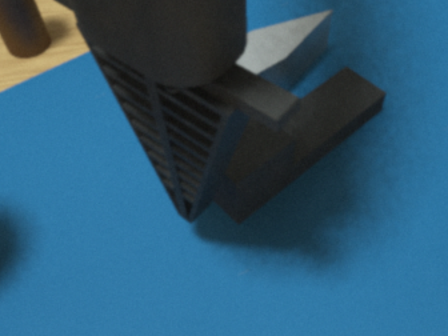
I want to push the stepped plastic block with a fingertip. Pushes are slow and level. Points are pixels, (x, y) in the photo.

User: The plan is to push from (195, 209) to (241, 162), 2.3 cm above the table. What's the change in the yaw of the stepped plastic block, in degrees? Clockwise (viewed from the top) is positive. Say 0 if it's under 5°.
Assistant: 0
